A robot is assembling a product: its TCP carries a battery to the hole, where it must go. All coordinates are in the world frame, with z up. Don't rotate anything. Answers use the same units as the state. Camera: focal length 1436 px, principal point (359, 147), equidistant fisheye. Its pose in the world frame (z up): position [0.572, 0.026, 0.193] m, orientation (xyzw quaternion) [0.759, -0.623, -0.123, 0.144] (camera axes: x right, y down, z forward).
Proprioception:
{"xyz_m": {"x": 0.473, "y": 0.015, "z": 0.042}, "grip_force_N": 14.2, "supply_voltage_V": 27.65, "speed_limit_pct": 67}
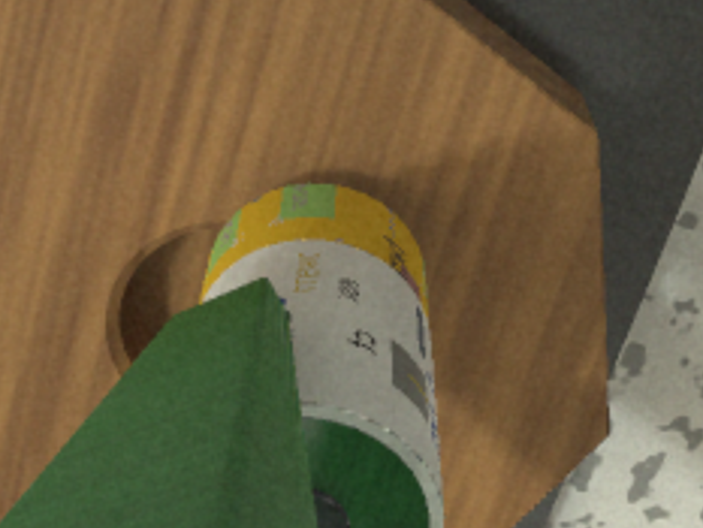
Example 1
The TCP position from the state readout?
{"x": 0.473, "y": 0.015, "z": 0.042}
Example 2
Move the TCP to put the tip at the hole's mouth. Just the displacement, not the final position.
{"x": -0.016, "y": 0.012, "z": -0.007}
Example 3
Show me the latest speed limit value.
67%
